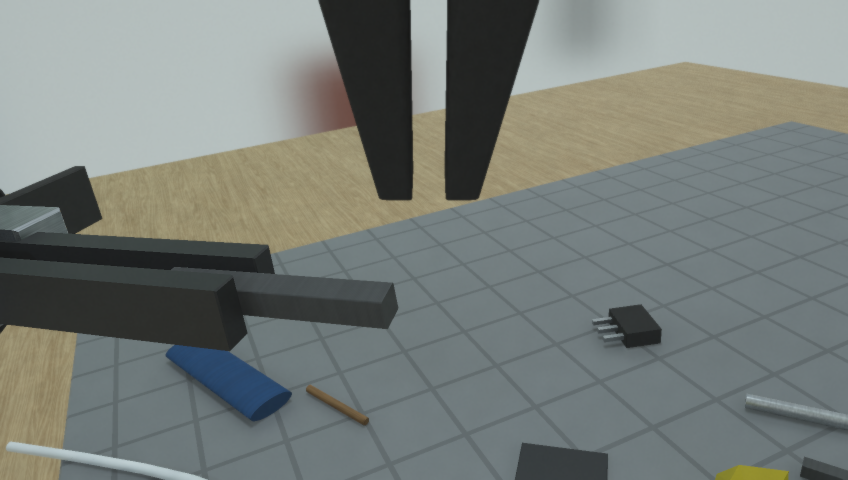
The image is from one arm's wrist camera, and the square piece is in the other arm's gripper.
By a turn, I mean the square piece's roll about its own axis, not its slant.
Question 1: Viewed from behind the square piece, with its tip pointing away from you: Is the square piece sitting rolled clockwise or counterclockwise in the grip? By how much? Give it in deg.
clockwise, 7 degrees
